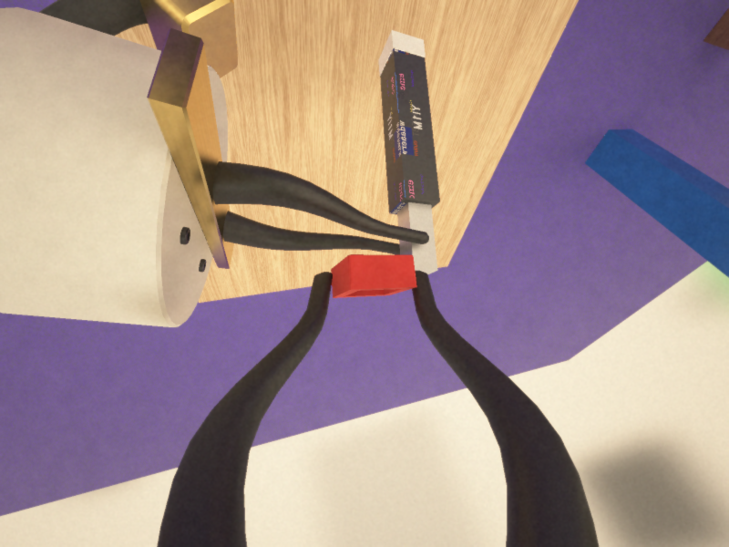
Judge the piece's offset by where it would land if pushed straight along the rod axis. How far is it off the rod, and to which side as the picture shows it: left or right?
17.9 mm to the left
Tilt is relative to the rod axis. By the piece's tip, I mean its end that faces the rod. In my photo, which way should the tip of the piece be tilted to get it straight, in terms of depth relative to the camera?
Away from the camera
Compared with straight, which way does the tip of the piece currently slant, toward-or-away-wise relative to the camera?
Toward the camera
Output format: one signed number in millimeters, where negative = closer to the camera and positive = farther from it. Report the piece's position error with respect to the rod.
-27.1
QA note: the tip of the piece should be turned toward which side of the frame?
Right
